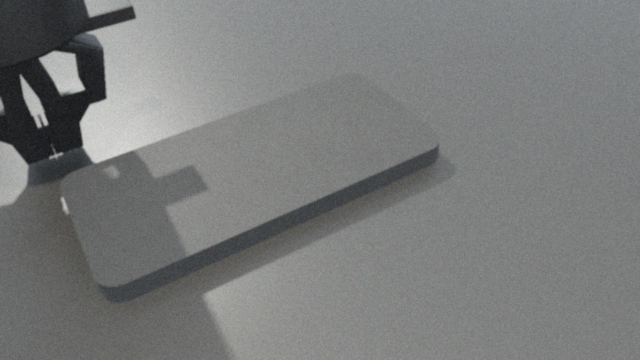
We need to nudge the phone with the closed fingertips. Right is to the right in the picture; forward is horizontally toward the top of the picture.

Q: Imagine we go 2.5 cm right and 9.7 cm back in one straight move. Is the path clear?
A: No
